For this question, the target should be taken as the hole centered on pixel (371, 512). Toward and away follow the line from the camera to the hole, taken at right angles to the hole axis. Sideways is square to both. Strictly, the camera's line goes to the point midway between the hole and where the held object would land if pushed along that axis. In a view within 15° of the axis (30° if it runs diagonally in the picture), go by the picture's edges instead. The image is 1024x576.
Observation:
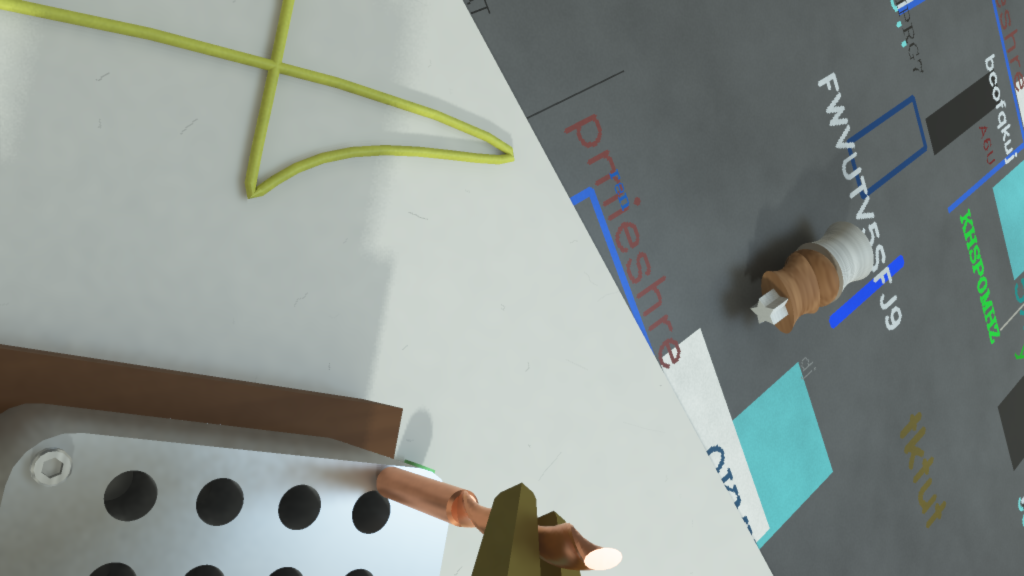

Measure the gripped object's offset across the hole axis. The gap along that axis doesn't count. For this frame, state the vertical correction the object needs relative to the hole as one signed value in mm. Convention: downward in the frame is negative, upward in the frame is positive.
-6.5 mm
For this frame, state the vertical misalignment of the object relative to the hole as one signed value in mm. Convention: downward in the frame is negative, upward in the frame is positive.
+6.5 mm
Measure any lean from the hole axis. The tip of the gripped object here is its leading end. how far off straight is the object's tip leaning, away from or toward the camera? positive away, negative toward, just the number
+5°
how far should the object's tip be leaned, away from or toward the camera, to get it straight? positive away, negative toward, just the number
-5°
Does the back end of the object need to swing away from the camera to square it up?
Yes
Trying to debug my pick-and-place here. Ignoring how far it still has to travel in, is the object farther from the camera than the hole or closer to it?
Farther
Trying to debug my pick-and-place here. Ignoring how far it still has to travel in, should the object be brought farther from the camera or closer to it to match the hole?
Closer
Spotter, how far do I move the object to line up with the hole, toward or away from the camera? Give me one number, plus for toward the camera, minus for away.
+0.7 mm
